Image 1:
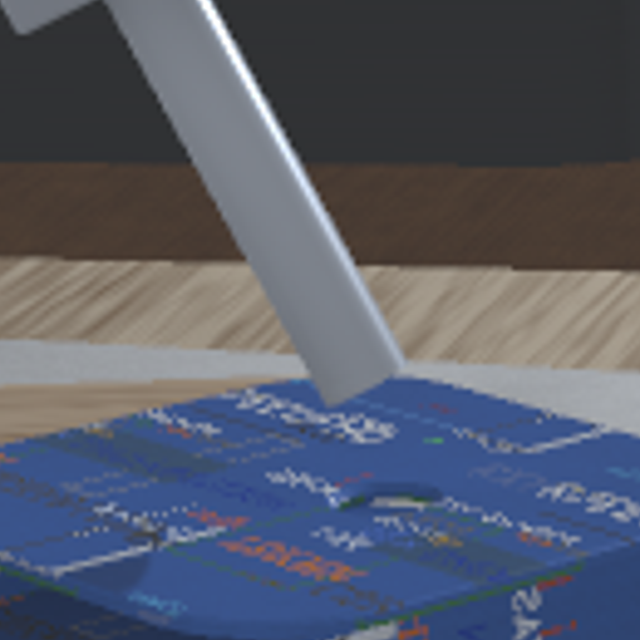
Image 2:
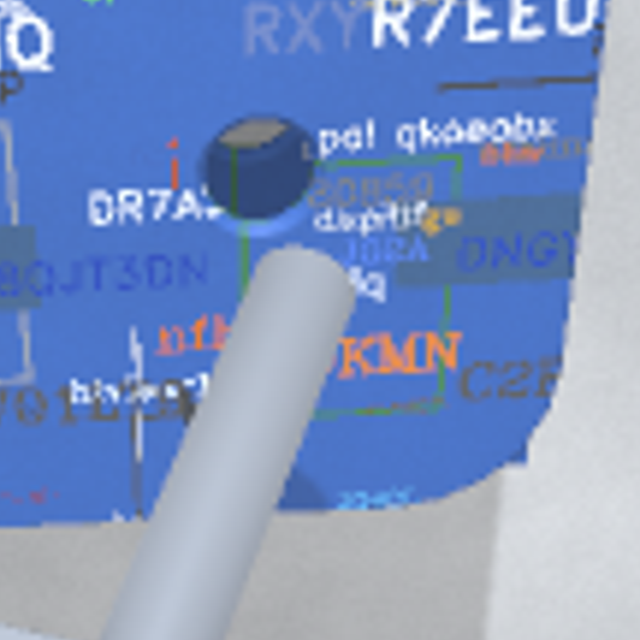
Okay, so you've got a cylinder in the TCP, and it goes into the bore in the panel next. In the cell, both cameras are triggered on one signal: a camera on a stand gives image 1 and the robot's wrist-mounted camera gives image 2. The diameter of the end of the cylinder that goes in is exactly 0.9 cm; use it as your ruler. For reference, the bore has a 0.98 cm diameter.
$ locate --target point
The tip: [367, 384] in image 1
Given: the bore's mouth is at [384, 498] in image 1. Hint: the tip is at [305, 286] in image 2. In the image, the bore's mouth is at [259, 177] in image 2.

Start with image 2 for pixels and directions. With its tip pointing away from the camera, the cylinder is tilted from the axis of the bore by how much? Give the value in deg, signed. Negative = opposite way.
-13

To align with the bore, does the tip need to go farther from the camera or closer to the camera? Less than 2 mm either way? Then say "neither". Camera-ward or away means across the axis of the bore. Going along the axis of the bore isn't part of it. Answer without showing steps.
Closer

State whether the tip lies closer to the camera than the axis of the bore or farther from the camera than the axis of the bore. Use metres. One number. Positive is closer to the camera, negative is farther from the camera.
-0.004

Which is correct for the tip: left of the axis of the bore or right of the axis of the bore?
Right

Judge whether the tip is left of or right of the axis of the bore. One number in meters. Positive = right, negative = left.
0.002

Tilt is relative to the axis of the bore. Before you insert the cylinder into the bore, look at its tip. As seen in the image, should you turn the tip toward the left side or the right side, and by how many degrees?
The left side, 24 degrees

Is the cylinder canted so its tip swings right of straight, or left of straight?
Right
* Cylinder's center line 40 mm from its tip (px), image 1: [171, 24]
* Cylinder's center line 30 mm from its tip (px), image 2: [194, 558]
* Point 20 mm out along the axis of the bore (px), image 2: [276, 290]
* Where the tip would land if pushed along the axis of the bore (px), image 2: [292, 214]
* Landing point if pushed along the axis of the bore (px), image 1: [372, 511]

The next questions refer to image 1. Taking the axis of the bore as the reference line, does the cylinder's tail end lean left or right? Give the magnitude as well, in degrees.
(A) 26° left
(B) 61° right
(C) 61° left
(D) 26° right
A

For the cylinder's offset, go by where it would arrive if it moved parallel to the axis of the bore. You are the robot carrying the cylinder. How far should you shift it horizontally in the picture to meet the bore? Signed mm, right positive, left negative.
+1 mm

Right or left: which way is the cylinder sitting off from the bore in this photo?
left

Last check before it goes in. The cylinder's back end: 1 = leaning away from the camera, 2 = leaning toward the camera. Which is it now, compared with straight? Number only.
1

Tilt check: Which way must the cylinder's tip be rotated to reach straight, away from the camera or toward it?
The tip must be rotated 8° away from the camera.
